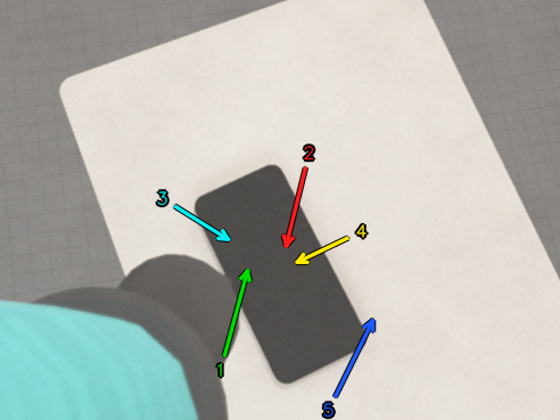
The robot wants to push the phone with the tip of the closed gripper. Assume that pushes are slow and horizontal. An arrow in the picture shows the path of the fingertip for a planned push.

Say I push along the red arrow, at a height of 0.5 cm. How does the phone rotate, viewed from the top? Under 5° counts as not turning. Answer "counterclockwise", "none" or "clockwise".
counterclockwise
